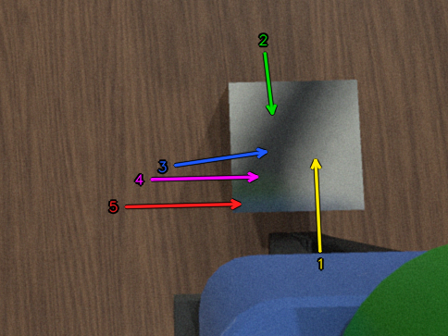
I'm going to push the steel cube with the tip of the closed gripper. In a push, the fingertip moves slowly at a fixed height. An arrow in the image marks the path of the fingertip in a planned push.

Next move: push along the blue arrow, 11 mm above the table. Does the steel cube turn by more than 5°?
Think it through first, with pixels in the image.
The push goes from (175, 165) to (265, 151).
In the image, it goes mostly right.
The center of mass is at (283, 148). Projected to the push's height, it's at (277, 149).
The push's line passes through the center of mass.
Pushing right, through the center of mass, slides it with almost no turn.
Answer: No
